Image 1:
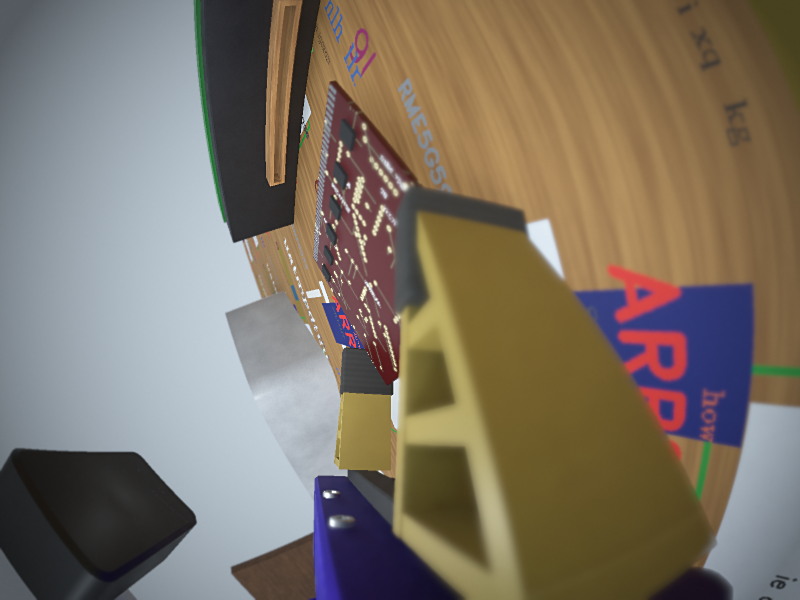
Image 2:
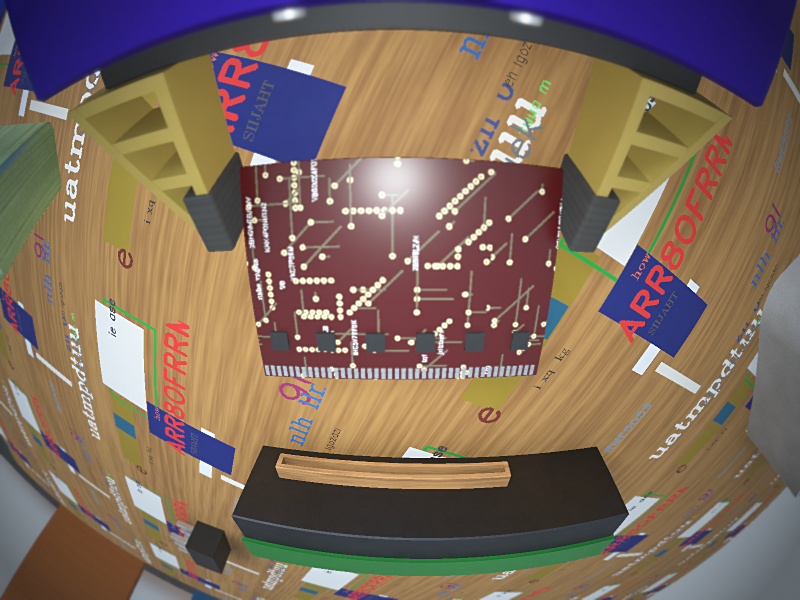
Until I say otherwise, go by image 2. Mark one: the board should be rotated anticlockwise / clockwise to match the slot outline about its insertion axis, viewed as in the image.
clockwise
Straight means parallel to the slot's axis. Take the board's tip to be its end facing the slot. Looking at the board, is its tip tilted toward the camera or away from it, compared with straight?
toward
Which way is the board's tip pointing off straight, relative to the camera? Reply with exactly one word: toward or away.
toward
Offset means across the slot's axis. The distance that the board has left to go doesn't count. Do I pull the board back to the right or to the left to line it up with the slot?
left
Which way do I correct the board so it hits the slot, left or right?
left
